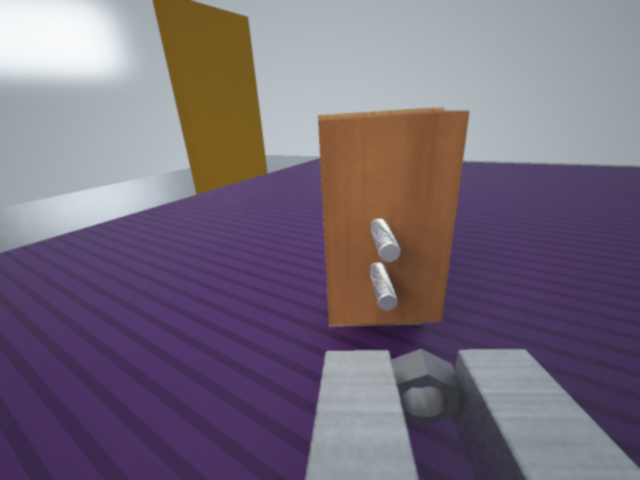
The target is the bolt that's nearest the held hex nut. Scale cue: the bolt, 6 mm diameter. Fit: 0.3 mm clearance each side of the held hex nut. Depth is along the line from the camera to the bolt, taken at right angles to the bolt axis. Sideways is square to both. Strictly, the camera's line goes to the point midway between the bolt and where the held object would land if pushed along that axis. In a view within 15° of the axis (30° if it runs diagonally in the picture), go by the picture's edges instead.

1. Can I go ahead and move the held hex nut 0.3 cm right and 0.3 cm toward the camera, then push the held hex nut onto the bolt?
No. Swing the held hex nut's back end 5° right, pivoting on its leading end. Then make that move, and push it straight on.
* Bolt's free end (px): [389, 252]
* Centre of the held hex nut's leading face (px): [418, 373]
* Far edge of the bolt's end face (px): [392, 261]
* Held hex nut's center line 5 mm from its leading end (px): [424, 401]
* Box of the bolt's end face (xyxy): [379, 243, 400, 262]
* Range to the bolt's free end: 8.3 cm

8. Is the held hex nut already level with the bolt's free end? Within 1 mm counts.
No
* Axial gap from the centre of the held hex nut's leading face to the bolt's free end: 3.7 cm
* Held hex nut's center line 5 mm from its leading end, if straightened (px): [427, 401]
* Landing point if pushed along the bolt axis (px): [381, 264]
